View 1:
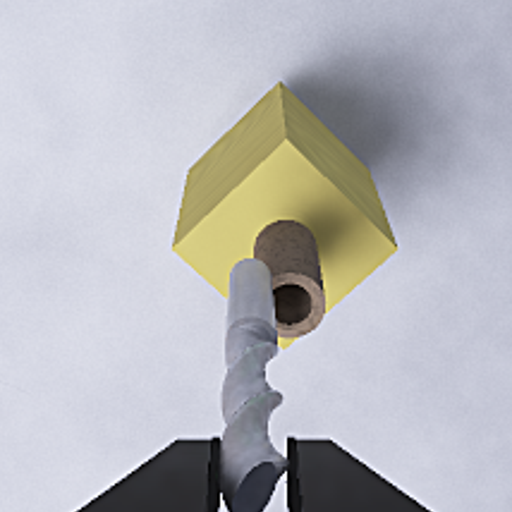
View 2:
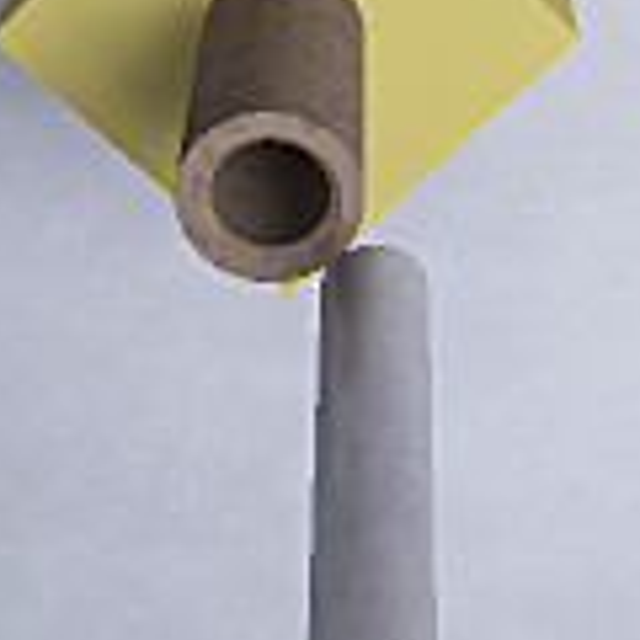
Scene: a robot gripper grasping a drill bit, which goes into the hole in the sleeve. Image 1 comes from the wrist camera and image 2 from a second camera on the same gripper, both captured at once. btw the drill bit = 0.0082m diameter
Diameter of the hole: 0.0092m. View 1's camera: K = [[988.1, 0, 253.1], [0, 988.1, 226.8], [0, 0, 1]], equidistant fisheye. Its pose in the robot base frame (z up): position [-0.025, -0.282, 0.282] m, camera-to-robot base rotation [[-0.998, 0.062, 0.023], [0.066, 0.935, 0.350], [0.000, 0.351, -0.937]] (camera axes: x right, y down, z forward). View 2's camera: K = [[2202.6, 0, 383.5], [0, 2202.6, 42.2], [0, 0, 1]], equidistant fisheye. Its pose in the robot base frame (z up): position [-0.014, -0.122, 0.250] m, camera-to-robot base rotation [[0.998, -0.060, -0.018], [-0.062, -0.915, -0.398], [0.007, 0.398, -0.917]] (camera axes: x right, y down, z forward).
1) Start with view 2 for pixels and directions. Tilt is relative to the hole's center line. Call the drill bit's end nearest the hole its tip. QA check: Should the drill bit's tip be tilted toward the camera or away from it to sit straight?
The tip should be tilted 9.6° away from the camera.

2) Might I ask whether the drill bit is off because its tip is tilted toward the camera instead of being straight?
Yes

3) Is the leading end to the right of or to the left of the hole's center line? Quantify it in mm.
8.2 mm right

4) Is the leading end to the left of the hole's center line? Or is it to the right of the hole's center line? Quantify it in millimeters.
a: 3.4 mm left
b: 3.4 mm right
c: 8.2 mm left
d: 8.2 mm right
d

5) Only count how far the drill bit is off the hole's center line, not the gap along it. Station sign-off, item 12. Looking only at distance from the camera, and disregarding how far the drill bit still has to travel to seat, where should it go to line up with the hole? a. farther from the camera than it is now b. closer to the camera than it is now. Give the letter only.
b

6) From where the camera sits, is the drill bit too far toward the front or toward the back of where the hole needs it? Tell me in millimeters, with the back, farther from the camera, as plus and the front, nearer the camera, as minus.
+6.2 mm
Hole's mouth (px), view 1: x=289, y=306
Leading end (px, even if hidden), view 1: x=250, y=277
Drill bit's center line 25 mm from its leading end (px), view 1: x=250, y=312
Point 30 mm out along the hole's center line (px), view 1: x=295, y=379
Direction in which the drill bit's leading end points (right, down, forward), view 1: [-0.01, -0.19, 0.98]
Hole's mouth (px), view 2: x=269, y=199
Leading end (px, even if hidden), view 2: x=374, y=279
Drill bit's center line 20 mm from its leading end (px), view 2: x=373, y=462
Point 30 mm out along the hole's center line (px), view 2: x=251, y=418
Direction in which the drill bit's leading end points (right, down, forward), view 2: [0.00, -0.55, 0.84]
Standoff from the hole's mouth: 0.7 mm
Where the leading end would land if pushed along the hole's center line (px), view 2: x=374, y=275
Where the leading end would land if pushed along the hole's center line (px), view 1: x=250, y=276
